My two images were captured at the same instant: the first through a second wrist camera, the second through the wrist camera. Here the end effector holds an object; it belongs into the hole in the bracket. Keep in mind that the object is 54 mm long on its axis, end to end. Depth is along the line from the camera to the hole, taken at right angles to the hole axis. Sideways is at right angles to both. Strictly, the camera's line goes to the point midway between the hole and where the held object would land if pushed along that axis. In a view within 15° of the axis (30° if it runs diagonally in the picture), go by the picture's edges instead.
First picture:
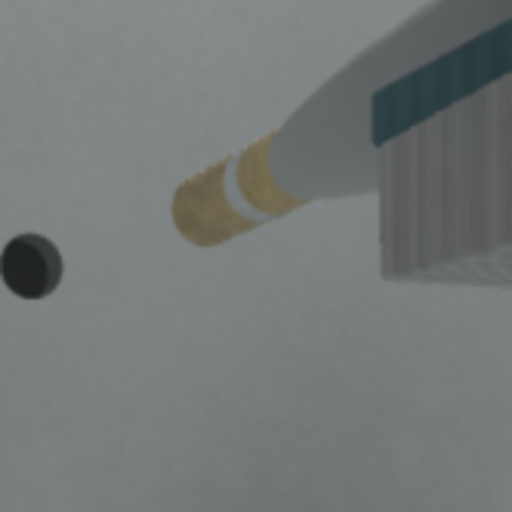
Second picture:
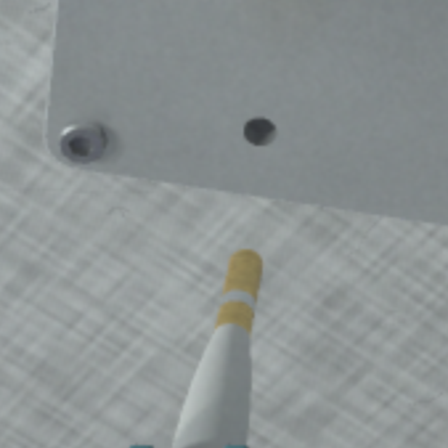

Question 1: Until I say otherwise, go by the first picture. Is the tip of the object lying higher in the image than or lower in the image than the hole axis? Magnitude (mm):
lower, 1.4 mm
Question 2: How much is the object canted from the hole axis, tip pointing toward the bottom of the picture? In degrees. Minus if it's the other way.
1
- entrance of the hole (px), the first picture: [31, 266]
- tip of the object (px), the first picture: [204, 211]
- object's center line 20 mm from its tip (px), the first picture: [360, 131]
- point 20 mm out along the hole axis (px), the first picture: [132, 218]
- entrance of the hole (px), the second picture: [260, 131]
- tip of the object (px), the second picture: [246, 262]
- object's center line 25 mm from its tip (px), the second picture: [216, 410]
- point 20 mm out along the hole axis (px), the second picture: [245, 219]
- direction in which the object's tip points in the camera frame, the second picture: [0.00, -0.46, 0.89]
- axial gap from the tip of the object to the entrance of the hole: 29.7 mm
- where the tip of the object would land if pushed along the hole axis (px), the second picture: [268, 127]
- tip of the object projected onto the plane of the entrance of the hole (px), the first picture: [41, 284]
